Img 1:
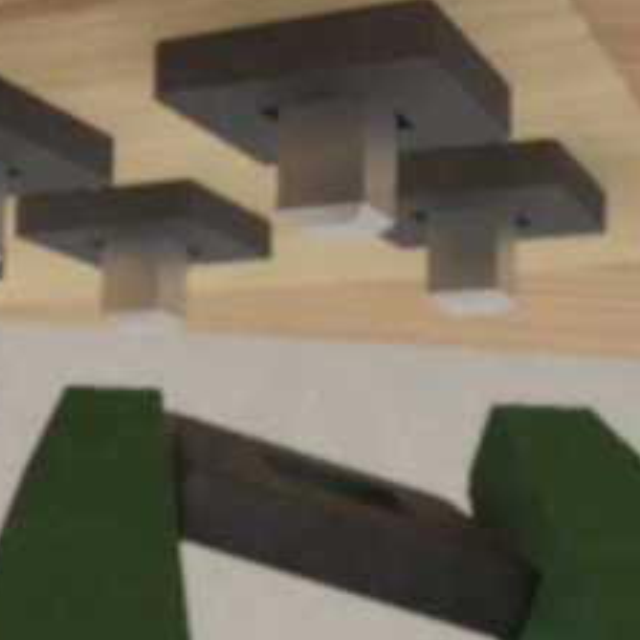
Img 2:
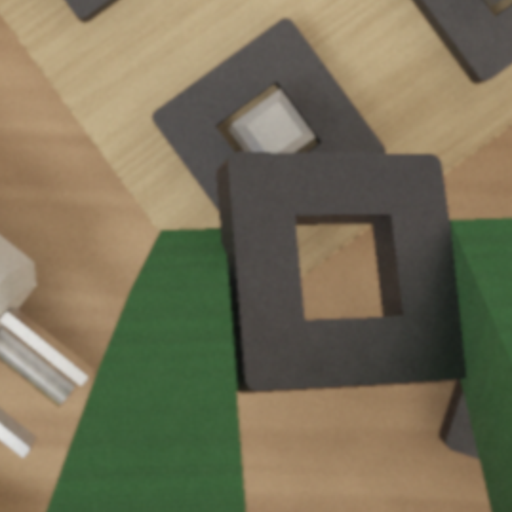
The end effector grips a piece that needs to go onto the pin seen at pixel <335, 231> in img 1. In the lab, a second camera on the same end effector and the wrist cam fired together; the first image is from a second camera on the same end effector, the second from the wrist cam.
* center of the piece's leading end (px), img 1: [335, 483]
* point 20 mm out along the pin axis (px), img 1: [333, 447]
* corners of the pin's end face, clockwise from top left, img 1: [295, 227], [354, 222], [375, 235], [318, 240]
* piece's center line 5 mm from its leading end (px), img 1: [315, 543]
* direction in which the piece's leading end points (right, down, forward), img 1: [0.31, -0.95, -0.09]
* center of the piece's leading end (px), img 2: [331, 273]
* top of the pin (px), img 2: [274, 129]
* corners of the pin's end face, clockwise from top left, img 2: [246, 125], [278, 101], [302, 134], [270, 157]
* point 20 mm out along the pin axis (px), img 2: [288, 119]
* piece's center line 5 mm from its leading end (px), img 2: [348, 265]
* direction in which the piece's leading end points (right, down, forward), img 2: [-0.24, 0.26, 0.94]
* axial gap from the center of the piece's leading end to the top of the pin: 24.3 mm
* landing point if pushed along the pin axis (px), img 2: [307, 259]
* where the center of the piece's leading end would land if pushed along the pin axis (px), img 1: [339, 178]
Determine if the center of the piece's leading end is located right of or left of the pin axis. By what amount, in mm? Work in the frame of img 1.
0.2 mm right
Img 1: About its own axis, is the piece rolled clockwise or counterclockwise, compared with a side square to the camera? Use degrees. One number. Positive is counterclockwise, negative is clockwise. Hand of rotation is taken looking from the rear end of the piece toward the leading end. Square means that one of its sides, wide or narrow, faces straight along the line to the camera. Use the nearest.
-14
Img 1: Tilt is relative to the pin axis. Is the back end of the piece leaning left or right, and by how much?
Left, 18°
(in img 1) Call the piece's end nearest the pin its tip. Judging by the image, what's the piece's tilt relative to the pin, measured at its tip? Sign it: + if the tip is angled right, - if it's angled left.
18°
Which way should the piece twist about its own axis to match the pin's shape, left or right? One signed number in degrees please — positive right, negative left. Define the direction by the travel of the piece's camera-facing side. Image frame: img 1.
-34
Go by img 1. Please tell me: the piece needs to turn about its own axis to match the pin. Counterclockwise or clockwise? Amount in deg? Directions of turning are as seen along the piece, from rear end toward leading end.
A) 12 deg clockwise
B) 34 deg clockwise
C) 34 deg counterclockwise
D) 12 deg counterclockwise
C
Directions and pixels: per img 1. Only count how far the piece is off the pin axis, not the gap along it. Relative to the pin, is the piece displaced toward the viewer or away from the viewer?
Toward the viewer
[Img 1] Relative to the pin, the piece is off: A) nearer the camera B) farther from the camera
A
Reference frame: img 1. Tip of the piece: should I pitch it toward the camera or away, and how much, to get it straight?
Away, 11°
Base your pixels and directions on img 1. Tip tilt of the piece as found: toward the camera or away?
As found, the tip is tilted 11° toward the camera.
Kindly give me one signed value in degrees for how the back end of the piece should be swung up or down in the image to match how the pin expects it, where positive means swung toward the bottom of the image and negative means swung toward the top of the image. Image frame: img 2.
+15°
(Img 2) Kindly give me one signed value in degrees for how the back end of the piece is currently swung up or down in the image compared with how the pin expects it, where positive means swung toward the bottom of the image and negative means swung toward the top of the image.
-15°
